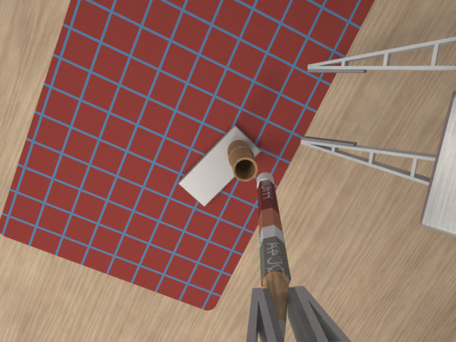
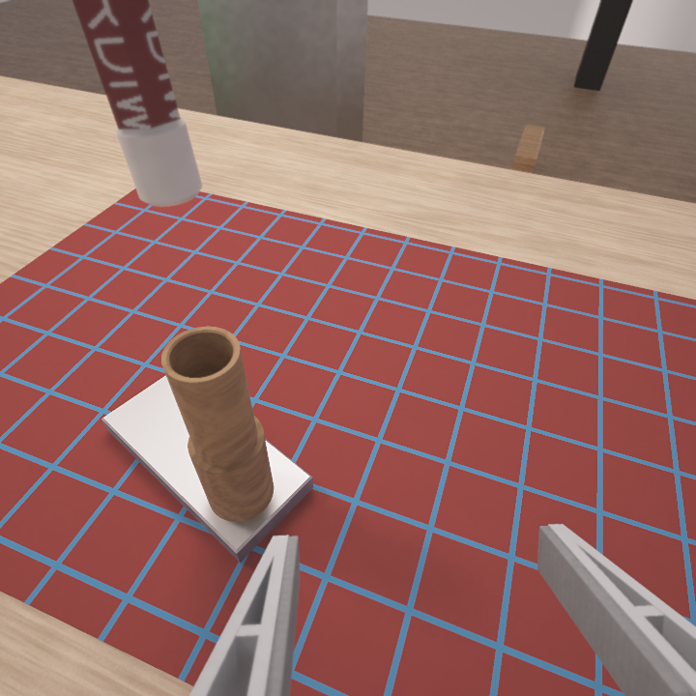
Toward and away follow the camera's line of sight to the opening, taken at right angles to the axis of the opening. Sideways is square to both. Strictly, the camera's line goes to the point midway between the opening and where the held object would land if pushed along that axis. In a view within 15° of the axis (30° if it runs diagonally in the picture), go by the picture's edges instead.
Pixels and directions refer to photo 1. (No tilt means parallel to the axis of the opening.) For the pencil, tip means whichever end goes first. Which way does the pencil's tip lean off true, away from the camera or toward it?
Toward

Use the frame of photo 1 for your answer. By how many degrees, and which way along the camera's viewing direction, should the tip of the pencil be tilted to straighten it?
2° away from the camera

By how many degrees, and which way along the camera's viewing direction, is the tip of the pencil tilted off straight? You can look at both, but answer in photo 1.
2° toward the camera

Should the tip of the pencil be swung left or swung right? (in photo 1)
It should be swung left.

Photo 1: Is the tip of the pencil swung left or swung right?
It's swung right.

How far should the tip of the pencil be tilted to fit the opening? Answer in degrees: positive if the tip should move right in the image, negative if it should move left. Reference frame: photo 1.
-7°

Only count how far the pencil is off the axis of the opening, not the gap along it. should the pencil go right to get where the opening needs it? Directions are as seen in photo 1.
no

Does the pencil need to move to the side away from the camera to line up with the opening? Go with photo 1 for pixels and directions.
Yes

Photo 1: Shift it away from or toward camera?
Away
